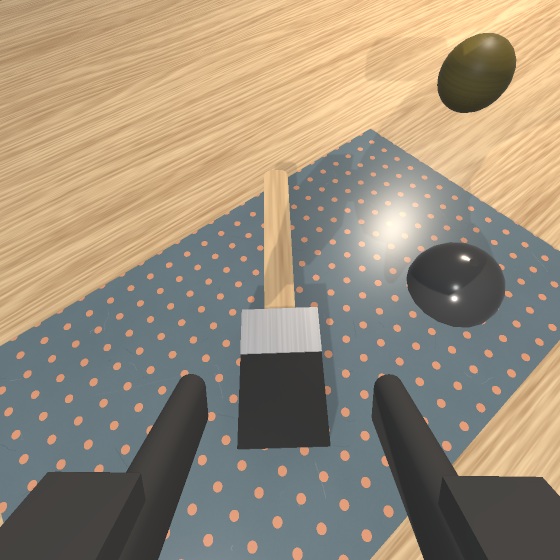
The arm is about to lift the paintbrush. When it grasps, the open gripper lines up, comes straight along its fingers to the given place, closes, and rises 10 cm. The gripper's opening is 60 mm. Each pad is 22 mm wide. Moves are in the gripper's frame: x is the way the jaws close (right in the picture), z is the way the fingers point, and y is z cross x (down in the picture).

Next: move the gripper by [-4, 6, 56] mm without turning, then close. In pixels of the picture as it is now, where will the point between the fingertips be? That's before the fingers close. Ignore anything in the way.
[282, 342]

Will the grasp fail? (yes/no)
no
